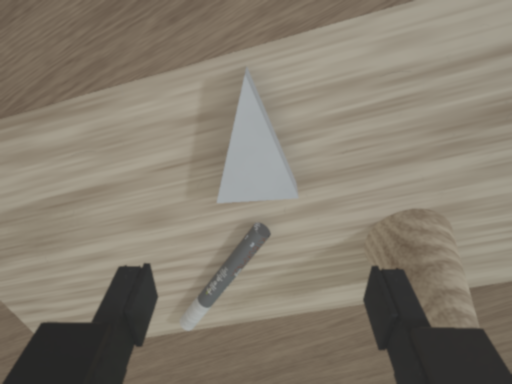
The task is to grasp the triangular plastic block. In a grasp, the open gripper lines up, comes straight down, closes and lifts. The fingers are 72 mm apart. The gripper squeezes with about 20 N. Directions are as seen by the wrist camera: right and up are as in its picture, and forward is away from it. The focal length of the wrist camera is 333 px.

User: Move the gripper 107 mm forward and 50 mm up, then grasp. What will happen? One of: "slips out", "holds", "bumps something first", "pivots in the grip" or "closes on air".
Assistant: holds
